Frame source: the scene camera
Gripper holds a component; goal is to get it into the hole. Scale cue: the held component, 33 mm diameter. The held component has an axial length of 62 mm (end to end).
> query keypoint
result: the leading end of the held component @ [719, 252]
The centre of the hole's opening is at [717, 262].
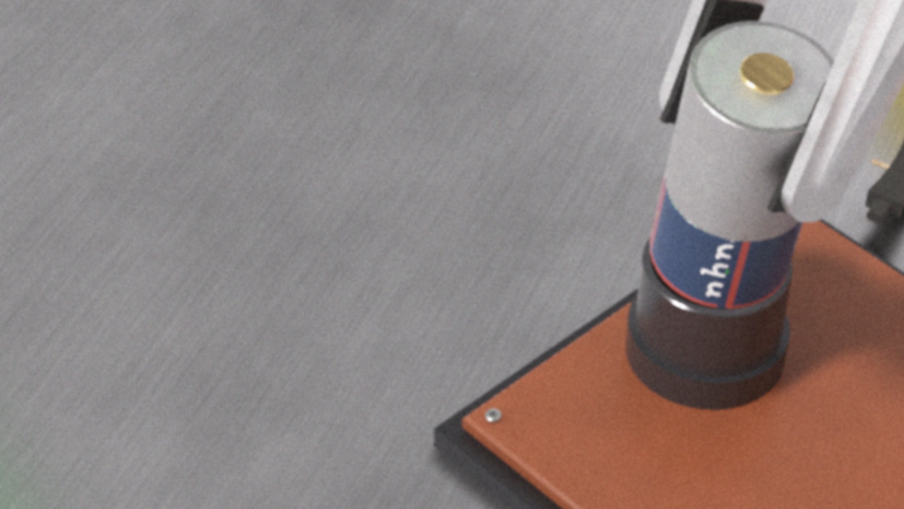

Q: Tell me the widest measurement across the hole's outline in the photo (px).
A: 135

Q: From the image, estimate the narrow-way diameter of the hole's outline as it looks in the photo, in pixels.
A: 91

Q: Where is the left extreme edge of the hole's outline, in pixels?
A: [651, 252]

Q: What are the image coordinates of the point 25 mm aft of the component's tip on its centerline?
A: [737, 184]

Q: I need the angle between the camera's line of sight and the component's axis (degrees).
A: 40

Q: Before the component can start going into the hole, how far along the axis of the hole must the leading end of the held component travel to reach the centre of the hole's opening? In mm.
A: 29.0 mm

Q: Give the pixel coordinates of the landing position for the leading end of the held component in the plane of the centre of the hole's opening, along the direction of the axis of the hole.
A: [707, 339]

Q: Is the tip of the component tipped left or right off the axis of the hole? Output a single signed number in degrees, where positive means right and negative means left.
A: -4

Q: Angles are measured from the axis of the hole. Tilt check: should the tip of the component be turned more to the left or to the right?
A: right

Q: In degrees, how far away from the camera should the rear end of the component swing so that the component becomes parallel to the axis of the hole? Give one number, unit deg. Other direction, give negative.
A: 8

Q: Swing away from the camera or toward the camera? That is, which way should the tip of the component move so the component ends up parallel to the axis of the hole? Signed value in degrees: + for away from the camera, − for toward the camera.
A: -8

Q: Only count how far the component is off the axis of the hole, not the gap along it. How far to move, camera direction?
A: 27.8 mm away from the camera.

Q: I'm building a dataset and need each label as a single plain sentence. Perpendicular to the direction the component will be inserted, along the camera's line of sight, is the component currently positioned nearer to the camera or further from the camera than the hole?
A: It is positioned nearer to the camera.
